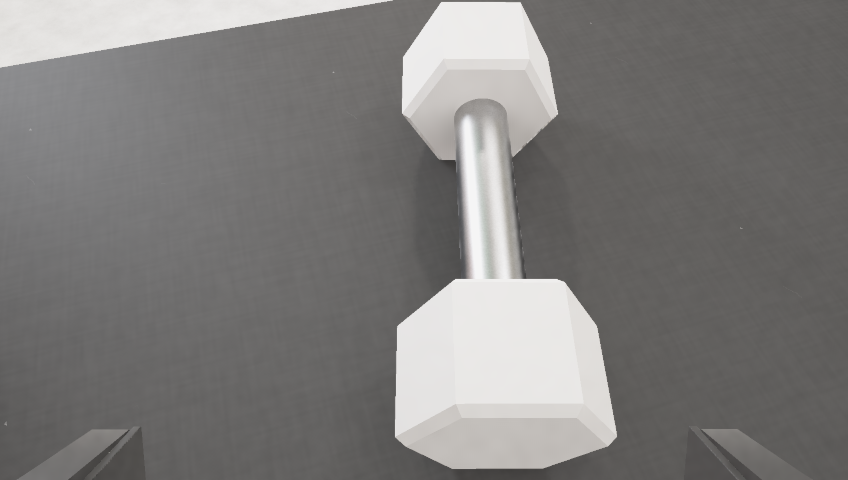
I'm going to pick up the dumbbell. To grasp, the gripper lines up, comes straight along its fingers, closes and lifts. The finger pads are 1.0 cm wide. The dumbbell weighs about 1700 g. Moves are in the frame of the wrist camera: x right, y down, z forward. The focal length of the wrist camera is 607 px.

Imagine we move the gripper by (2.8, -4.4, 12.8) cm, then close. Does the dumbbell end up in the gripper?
No

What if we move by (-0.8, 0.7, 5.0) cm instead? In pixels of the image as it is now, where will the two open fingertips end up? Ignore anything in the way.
(206, 412) and (564, 412)

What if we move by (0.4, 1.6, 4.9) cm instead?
(254, 448) and (614, 448)

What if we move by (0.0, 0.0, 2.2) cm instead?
(196, 415) and (637, 414)

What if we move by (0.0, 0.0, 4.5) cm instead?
(232, 387) and (603, 387)
